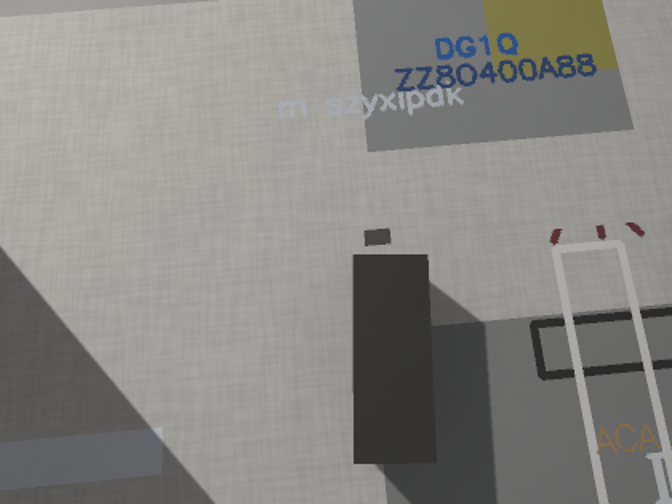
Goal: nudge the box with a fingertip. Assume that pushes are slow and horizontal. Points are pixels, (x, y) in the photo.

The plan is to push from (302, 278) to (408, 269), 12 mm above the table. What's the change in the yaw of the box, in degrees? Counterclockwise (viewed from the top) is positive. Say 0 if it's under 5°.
-34
